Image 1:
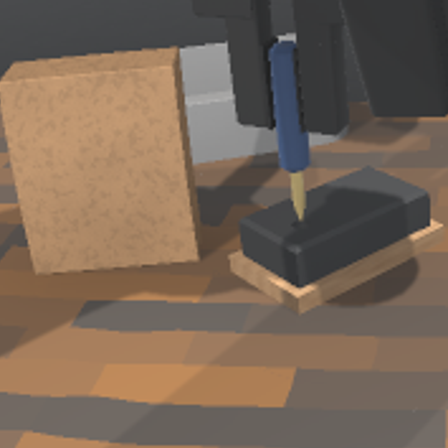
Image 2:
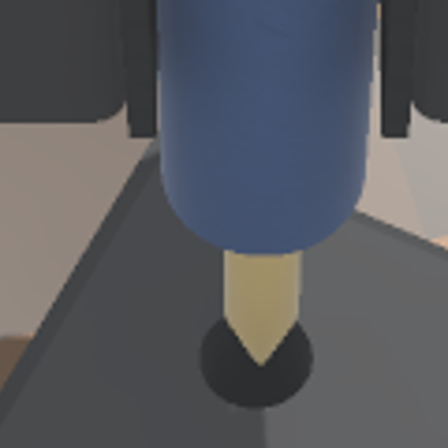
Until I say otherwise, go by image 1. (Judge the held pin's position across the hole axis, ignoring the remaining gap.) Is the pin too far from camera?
Yes
